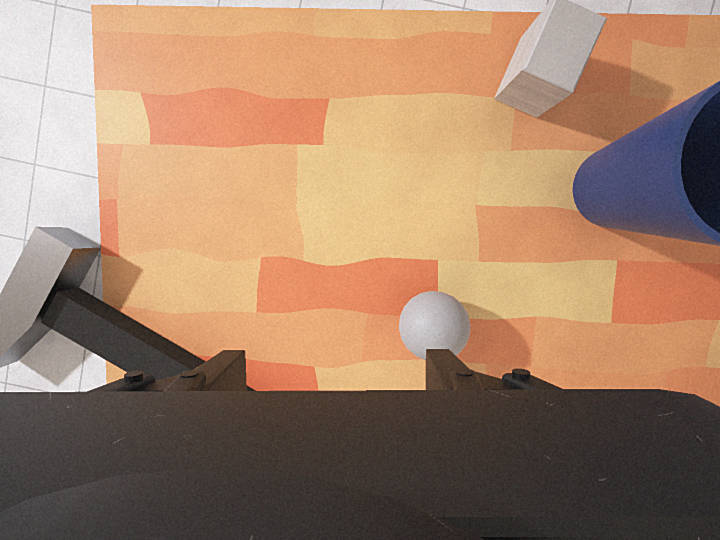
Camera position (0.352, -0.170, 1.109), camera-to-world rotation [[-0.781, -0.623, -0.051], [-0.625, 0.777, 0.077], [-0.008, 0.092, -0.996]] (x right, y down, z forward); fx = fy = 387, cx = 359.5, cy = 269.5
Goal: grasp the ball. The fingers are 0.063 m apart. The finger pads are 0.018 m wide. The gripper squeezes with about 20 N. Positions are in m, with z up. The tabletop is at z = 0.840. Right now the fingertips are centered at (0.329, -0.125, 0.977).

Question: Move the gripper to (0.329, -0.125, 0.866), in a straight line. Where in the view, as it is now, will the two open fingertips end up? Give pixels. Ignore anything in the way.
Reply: (298, 311) and (397, 311)

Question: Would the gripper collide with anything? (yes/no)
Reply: yes
